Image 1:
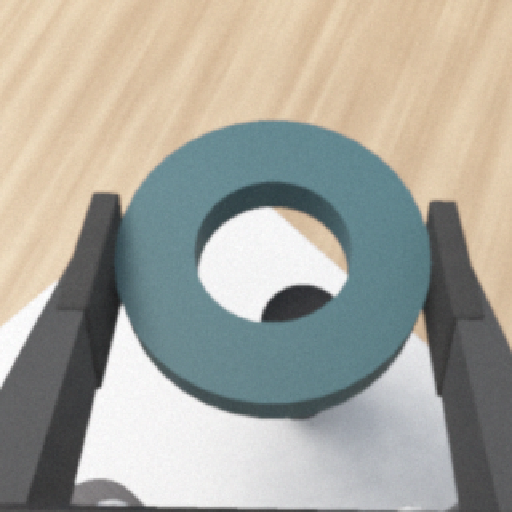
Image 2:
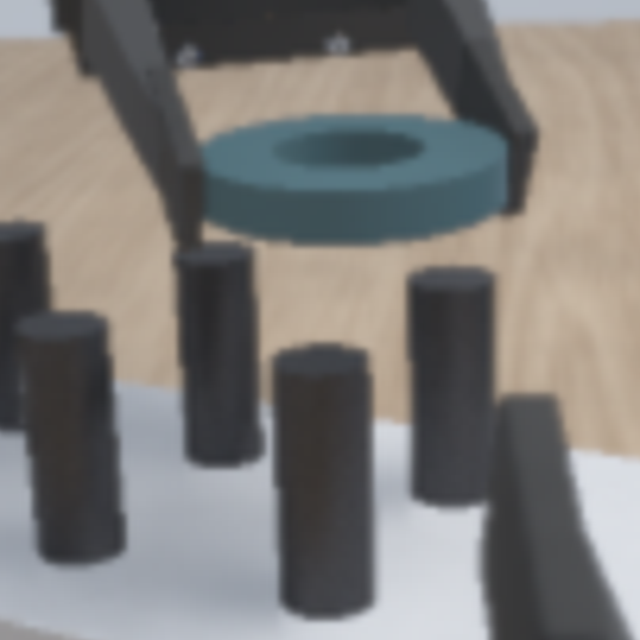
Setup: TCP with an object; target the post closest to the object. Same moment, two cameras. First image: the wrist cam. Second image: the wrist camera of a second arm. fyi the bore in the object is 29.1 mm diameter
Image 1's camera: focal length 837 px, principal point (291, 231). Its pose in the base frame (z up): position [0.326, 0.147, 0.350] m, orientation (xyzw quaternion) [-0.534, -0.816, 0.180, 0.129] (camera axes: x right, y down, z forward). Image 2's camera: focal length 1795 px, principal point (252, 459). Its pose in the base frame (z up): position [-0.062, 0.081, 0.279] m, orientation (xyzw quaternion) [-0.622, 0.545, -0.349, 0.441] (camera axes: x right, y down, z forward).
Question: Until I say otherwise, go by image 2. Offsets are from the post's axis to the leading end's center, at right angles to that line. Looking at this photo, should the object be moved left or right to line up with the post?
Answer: It should be moved left.
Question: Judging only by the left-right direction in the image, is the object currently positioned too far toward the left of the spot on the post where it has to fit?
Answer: No
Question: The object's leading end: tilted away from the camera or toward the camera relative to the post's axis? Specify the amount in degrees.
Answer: away, 2°
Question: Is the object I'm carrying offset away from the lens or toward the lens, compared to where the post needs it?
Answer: It's offset away from the lens.
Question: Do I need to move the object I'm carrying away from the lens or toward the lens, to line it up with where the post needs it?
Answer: I need to move it toward the lens.
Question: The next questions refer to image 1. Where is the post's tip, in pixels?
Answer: (303, 324)
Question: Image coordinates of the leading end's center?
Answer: (273, 272)
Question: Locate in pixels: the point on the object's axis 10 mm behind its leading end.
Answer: (273, 249)
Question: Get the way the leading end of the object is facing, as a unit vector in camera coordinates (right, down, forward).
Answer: [-0.02, 0.47, 0.88]
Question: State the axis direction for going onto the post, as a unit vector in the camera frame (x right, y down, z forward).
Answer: [-0.02, 0.43, 0.90]
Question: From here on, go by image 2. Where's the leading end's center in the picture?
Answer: (349, 202)
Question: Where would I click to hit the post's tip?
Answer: (320, 358)
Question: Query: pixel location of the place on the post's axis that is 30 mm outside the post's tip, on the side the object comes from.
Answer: (314, 206)
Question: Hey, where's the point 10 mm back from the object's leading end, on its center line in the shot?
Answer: (348, 149)
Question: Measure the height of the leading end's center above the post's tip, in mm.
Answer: 30 mm
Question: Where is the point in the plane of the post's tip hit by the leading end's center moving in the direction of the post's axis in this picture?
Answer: (354, 354)
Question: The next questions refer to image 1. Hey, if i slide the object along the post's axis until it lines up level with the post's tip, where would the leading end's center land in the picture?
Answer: (273, 323)
